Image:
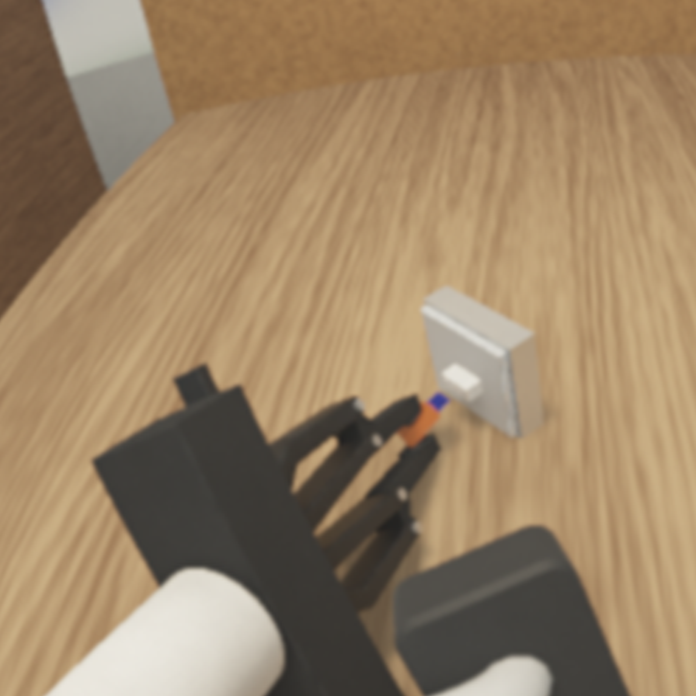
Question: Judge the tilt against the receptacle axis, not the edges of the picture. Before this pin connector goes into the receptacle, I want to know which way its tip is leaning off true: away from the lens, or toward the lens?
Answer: Toward the lens

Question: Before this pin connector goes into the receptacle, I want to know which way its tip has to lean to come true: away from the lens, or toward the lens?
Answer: Away from the lens

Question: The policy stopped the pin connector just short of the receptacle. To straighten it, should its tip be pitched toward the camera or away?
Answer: Its tip should be pitched away from the camera.

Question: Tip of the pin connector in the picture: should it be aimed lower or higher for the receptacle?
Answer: lower
